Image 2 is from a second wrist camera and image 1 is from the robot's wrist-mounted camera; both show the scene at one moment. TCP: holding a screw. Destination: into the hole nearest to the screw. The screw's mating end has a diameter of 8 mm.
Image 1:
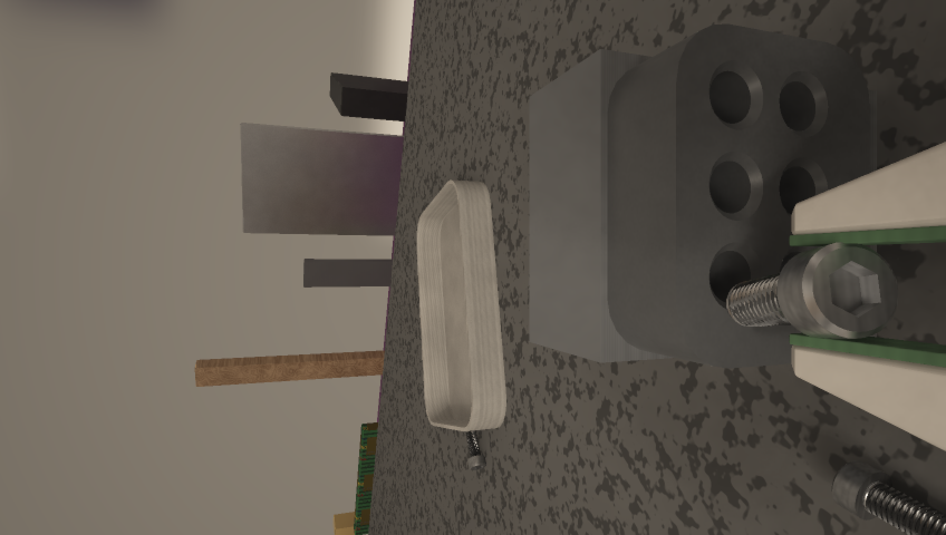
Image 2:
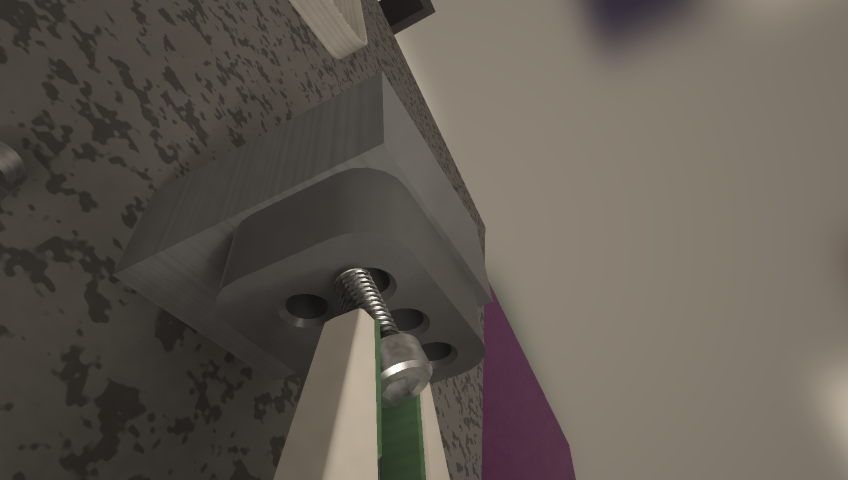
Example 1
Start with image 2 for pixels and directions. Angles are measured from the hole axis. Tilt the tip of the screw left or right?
Right

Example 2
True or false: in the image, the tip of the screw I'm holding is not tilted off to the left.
False

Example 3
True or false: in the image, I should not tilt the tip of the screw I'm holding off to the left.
True

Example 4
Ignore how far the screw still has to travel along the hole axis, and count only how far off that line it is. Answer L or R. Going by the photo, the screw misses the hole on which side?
L

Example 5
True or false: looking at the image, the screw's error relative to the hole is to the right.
False

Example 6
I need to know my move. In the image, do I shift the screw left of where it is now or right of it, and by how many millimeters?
Right of it, 3.4 mm

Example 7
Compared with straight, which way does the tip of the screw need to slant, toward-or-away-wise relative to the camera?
Toward the camera

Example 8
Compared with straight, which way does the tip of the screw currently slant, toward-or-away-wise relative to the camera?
Away from the camera

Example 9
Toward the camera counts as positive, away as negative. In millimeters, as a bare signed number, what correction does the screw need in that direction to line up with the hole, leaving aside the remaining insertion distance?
-3.4

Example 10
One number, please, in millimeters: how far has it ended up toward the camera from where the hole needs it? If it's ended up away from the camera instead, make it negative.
+3.4 mm

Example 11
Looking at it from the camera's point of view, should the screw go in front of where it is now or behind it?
behind
